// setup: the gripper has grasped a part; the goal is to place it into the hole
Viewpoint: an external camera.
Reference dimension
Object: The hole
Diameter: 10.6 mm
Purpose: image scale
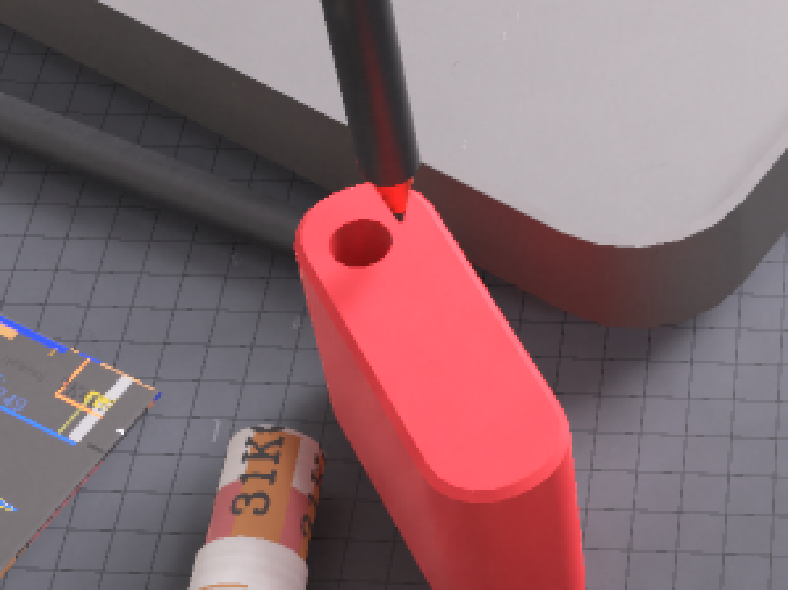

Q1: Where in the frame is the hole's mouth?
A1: x=360, y=243
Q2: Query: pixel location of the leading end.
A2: x=400, y=220
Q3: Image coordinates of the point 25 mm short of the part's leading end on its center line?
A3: x=382, y=129
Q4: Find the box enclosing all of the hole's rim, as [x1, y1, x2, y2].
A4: [328, 219, 392, 267]
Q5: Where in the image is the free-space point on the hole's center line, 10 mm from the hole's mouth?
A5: x=352, y=204
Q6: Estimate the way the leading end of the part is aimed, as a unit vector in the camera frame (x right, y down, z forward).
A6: [-0.01, 0.59, 0.81]
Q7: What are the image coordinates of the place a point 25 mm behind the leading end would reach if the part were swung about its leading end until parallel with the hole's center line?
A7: x=382, y=118
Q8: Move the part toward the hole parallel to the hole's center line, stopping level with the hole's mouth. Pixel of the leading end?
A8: x=403, y=237
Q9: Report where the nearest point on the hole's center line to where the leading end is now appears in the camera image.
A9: x=357, y=226
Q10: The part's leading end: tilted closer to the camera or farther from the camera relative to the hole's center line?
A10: farther
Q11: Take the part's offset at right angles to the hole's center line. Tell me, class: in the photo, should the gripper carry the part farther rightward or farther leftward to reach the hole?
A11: It should carry it farther leftward.
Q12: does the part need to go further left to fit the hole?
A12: yes
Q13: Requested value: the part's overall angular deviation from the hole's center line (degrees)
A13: 5
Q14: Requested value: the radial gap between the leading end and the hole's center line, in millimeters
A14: 7.2
